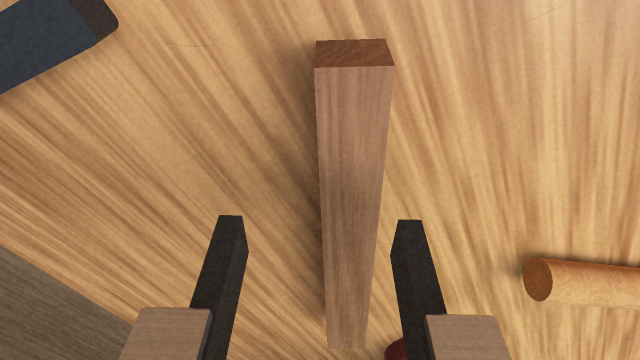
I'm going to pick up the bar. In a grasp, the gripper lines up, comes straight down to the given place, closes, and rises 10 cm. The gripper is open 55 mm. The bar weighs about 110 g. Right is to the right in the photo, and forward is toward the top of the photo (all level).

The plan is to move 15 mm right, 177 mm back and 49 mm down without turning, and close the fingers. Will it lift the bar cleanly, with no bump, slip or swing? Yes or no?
Yes

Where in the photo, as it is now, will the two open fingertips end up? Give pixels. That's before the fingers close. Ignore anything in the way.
(306, 331) and (373, 332)

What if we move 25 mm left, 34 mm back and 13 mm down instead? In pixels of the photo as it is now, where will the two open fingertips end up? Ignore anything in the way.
(207, 257) and (324, 259)

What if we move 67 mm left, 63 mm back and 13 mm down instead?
(141, 289) and (245, 292)

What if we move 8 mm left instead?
(225, 230) and (371, 234)
